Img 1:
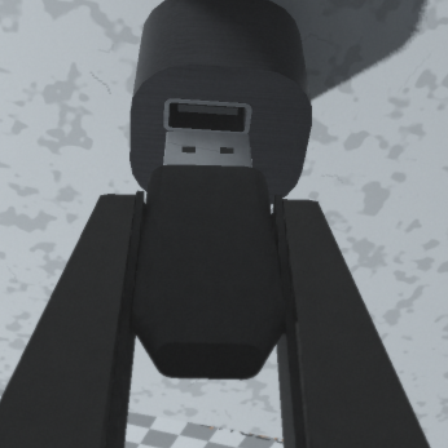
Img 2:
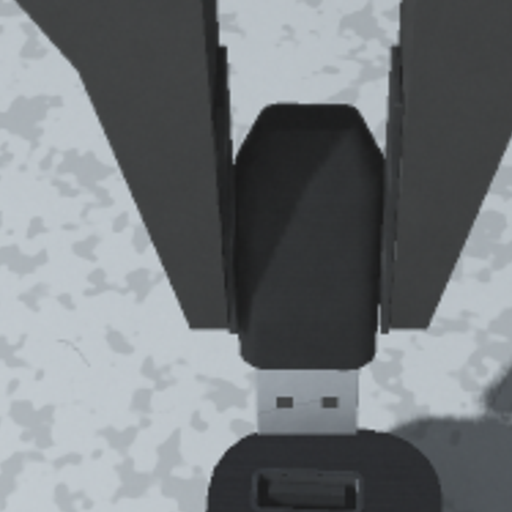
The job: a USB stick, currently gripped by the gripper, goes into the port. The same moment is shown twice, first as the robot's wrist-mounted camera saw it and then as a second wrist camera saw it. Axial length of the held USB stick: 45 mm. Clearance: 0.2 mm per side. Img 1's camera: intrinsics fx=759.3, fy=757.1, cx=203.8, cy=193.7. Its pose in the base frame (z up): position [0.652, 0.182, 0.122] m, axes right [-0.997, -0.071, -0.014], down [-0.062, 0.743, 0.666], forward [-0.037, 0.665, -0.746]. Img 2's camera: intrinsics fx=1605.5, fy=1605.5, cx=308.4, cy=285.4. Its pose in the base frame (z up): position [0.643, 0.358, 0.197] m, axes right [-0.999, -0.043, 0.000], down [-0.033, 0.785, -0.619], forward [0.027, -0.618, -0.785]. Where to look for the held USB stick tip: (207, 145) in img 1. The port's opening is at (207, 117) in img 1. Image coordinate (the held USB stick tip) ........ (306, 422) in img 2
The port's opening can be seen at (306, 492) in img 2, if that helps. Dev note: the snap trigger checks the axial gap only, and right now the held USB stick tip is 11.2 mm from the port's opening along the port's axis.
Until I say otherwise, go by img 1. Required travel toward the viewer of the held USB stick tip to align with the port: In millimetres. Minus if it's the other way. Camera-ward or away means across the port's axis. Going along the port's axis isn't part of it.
-3.1
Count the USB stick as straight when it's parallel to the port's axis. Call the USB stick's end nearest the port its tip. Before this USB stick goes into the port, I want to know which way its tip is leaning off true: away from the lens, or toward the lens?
Away from the lens
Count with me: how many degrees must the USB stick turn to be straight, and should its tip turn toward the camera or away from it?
10 degrees, toward the camera.
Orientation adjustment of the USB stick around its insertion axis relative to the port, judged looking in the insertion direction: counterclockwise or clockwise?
clockwise
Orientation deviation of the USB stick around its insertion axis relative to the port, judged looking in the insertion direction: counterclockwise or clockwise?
counterclockwise
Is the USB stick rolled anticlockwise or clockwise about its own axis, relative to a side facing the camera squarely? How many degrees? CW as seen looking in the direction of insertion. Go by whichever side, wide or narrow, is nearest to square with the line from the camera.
clockwise, 2 deg
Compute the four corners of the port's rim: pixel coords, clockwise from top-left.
(169, 102), (247, 107), (244, 132), (168, 127)
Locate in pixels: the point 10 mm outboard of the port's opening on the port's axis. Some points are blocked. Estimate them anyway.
(206, 156)
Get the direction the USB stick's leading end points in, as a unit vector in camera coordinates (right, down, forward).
[0.00, -0.52, 0.85]
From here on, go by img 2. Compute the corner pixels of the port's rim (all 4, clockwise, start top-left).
(258, 473), (357, 477), (356, 511), (256, 507)
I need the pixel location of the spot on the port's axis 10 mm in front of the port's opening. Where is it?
(306, 449)
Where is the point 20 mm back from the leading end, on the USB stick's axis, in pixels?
(308, 298)
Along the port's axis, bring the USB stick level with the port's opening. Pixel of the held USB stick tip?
(306, 471)
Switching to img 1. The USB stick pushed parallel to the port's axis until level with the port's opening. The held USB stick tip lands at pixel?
(208, 101)
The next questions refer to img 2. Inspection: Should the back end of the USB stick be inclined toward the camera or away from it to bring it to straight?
The back end should be inclined 11° toward the camera.
